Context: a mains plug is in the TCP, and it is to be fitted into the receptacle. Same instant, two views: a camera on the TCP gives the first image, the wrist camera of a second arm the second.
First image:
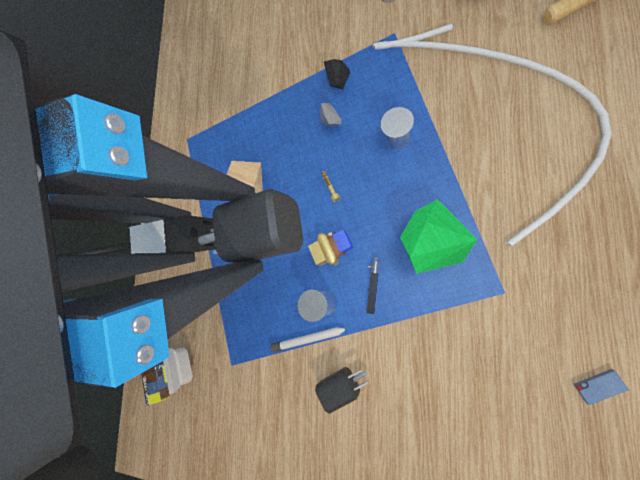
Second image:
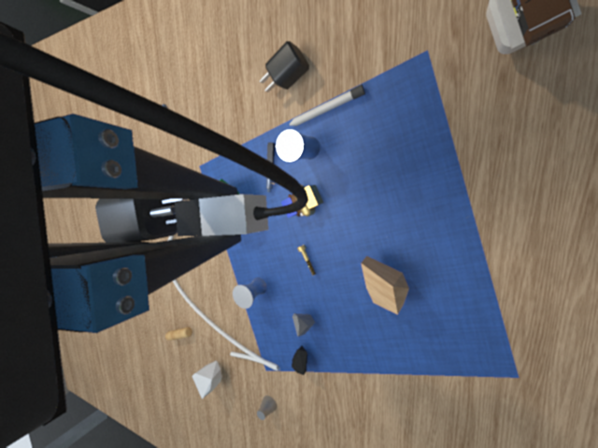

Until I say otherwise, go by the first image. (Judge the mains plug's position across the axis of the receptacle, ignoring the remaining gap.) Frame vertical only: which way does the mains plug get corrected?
Toward the top

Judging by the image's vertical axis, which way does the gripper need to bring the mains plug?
Up

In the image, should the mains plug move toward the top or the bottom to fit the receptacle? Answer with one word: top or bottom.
top

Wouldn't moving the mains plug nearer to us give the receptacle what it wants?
No

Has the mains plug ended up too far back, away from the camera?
No

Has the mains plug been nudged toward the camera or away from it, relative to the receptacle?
Toward it

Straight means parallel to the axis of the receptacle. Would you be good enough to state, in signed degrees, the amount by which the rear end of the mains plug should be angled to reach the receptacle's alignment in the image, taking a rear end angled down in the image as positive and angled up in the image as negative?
+4°

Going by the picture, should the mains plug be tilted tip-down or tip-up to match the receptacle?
tip-up

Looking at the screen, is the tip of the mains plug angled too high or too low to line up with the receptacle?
Too low
